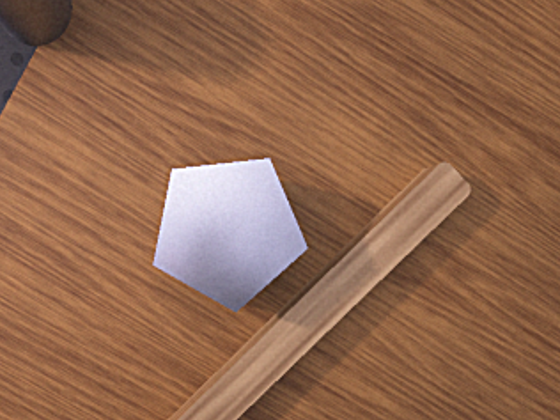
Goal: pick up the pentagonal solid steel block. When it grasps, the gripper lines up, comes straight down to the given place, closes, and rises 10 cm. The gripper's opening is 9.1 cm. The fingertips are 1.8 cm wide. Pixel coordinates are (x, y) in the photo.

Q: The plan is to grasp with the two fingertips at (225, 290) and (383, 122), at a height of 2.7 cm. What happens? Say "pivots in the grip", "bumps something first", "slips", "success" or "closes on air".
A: bumps something first
